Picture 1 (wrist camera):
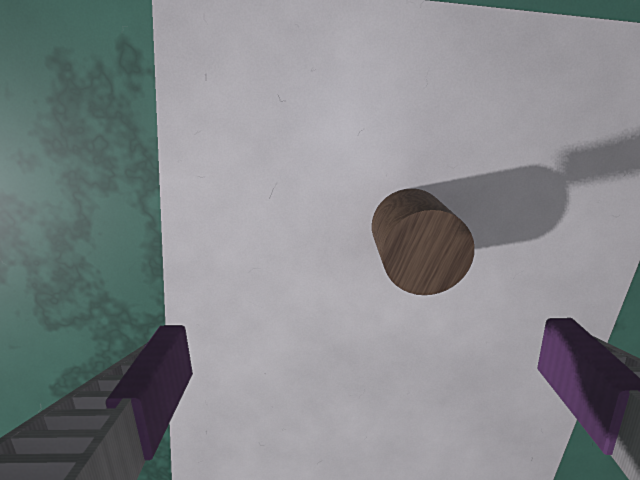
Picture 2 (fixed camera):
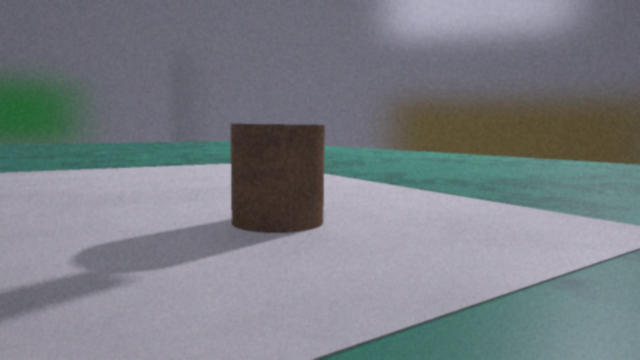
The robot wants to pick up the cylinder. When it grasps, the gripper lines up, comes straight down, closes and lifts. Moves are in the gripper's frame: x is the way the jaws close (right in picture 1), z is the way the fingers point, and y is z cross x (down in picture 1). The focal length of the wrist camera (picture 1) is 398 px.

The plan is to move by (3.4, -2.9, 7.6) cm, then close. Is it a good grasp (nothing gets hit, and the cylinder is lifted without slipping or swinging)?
No.

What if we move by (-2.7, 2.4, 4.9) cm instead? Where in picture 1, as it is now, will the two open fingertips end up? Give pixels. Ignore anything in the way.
(171, 330) and (409, 326)

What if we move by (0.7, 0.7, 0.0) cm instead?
(214, 368) and (559, 363)
